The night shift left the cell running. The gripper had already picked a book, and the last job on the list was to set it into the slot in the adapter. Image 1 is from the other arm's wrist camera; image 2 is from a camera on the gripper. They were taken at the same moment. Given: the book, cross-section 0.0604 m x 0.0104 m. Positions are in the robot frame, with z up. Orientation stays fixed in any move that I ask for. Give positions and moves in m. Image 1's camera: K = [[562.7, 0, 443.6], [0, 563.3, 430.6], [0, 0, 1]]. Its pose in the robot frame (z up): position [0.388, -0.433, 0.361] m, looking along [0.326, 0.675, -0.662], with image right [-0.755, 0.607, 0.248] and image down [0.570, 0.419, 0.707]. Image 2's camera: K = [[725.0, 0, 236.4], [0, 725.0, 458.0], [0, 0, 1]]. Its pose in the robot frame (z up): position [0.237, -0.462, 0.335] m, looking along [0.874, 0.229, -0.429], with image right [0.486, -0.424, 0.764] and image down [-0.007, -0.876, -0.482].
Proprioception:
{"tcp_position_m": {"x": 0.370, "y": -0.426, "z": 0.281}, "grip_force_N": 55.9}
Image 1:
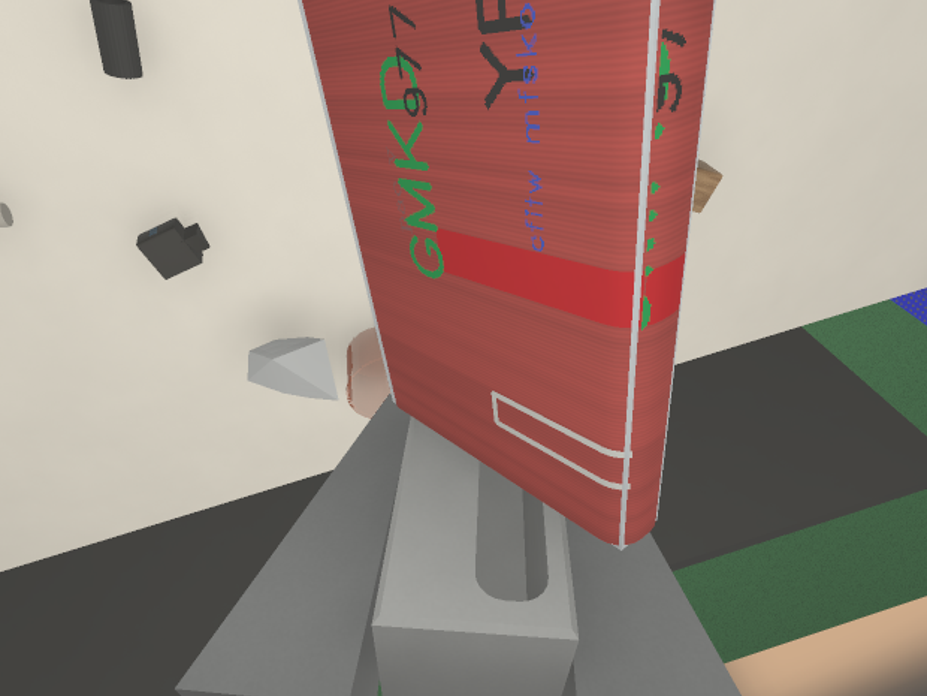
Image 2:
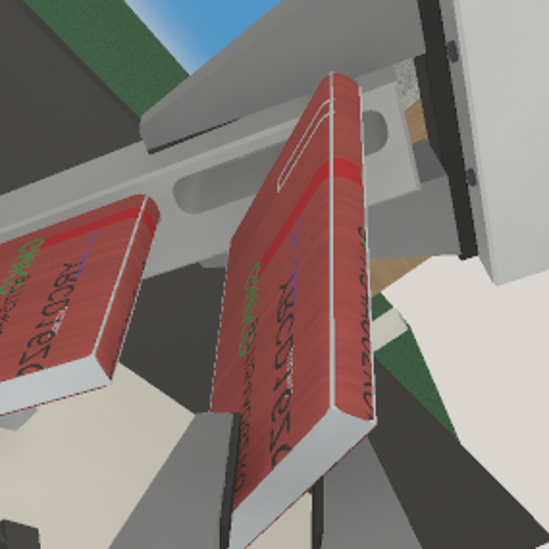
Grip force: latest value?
55.9 N
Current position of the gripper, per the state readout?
{"x": 0.370, "y": -0.426, "z": 0.281}
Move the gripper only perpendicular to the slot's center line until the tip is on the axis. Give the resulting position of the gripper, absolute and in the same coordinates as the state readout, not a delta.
{"x": 0.368, "y": -0.424, "z": 0.279}
